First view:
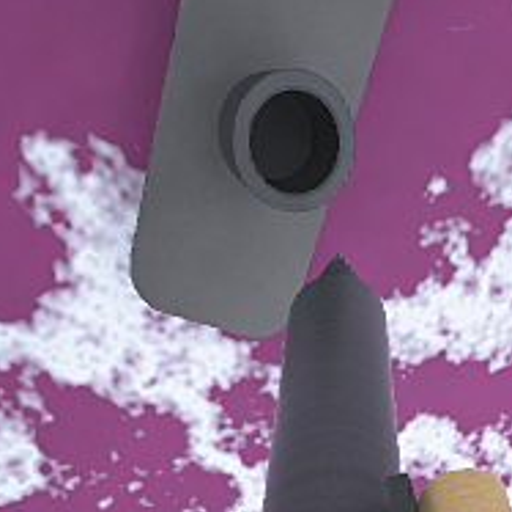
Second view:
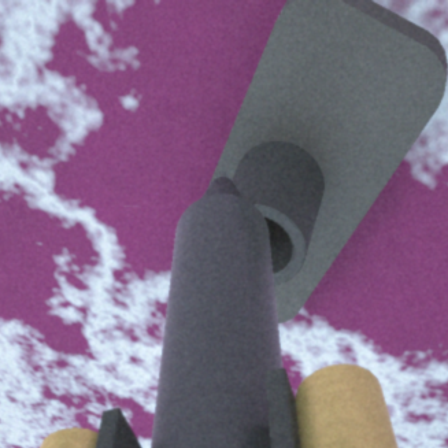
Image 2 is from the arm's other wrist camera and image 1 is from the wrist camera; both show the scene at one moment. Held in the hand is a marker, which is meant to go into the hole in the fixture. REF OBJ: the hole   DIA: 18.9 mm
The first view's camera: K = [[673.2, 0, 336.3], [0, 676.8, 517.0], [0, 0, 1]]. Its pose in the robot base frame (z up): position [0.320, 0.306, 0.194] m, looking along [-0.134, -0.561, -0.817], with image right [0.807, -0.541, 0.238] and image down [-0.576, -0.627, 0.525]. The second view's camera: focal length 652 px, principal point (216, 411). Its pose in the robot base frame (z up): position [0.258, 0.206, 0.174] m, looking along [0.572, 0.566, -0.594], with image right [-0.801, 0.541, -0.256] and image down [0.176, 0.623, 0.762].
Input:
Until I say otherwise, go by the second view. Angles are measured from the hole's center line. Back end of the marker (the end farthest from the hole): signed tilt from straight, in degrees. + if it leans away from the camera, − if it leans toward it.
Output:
-14°
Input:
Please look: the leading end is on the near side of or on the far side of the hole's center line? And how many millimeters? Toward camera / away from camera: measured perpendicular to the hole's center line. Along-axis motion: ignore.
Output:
near side, 18.4 mm
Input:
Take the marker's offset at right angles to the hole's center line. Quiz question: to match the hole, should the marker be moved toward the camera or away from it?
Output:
Away from it
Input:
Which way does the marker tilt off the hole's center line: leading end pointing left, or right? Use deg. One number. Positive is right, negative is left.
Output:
-11
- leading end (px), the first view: (338, 257)
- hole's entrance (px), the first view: (295, 144)
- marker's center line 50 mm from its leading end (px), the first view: (336, 375)
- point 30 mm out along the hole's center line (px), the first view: (329, 157)
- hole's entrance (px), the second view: (256, 248)
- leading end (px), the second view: (222, 174)
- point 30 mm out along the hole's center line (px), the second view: (227, 327)
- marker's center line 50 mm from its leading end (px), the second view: (221, 289)
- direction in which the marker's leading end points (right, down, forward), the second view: [0.01, -0.67, 0.74]
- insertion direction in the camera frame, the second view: [0.26, -0.76, 0.59]
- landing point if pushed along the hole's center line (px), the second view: (225, 167)
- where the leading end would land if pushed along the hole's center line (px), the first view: (335, 254)
